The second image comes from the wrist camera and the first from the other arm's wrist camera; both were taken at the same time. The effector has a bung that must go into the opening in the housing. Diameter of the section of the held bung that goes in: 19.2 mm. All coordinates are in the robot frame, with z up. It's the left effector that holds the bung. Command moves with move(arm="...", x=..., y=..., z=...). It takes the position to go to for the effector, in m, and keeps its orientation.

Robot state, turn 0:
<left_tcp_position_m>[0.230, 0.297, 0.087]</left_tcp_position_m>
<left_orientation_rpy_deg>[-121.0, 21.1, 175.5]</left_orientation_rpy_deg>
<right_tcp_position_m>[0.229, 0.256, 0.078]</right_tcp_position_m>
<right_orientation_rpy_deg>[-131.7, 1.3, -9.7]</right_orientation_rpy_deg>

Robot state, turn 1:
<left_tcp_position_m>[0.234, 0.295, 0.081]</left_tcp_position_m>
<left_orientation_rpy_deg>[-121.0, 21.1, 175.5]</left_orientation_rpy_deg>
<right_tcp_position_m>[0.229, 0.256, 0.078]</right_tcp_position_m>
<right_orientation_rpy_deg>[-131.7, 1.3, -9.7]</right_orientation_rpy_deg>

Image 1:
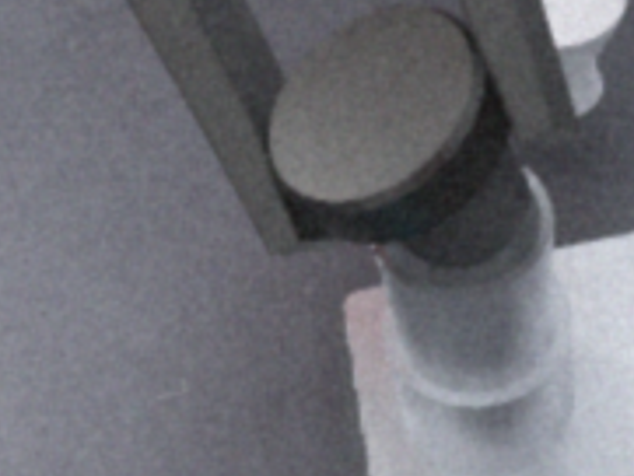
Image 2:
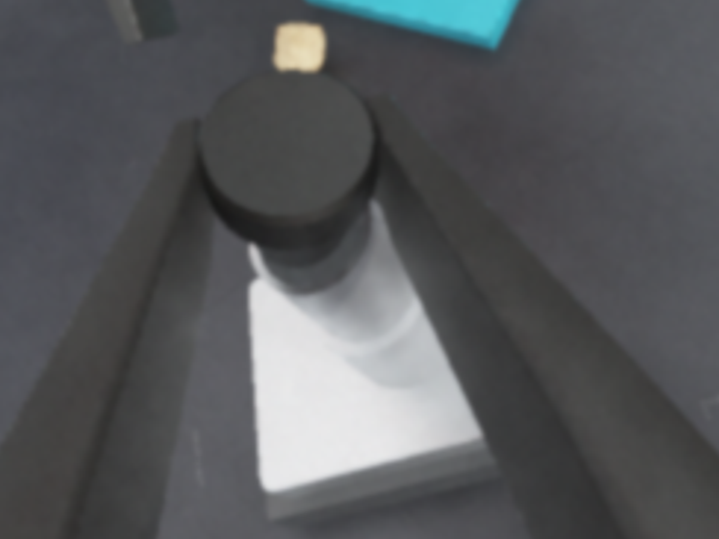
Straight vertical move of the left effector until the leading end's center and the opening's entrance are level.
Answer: move(arm="left", x=0.234, y=0.295, z=0.078)
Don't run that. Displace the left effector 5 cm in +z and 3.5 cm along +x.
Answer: move(arm="left", x=0.269, y=0.295, z=0.131)
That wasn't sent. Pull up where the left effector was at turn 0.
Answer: [0.230, 0.297, 0.087]
